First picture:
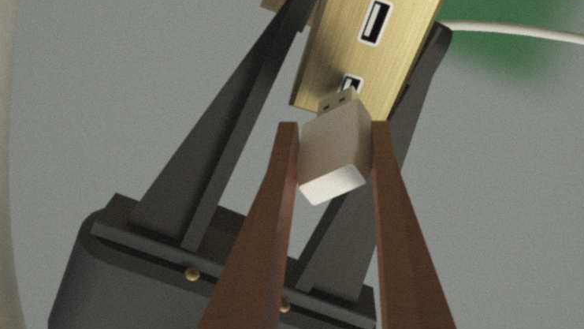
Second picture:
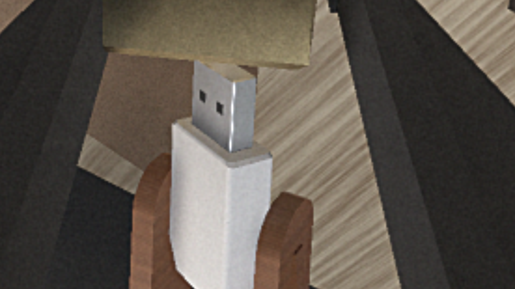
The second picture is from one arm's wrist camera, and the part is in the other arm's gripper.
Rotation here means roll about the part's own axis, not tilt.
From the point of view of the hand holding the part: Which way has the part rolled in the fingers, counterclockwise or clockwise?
Counterclockwise
